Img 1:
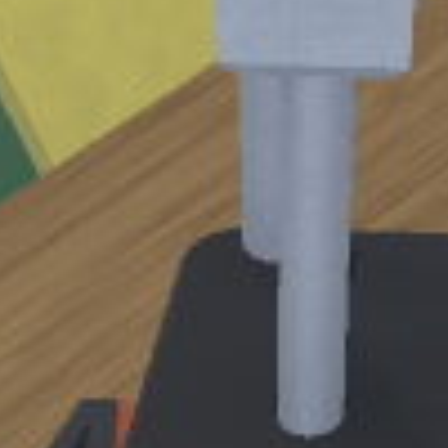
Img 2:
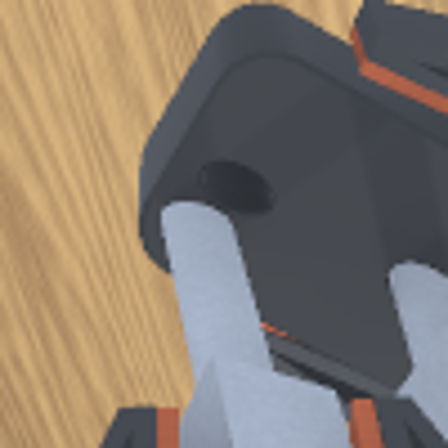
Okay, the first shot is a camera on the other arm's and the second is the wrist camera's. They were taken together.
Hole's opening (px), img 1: (329,263)
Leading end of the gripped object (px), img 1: (269,236)
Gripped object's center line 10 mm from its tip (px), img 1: (269,132)
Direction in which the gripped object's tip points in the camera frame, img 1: [0.00, 0.78, 0.63]
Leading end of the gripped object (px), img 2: (197,224)
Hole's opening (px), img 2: (237,188)
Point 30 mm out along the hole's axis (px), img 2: (250,300)
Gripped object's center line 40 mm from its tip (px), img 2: (241,402)
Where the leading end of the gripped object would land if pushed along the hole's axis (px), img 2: (196,219)
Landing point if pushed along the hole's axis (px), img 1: (269,251)
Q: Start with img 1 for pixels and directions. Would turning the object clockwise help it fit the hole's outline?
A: Yes.
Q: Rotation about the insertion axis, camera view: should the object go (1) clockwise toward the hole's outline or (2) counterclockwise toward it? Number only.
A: 1
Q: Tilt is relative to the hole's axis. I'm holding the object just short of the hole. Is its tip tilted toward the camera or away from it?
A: Away from the camera.
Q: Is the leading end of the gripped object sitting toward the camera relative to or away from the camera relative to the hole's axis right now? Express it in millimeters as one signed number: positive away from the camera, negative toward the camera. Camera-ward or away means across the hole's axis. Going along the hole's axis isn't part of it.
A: 2
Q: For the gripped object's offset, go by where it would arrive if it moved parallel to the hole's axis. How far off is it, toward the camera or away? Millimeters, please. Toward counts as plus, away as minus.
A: -2 mm
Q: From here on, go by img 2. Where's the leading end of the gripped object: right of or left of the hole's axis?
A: Left
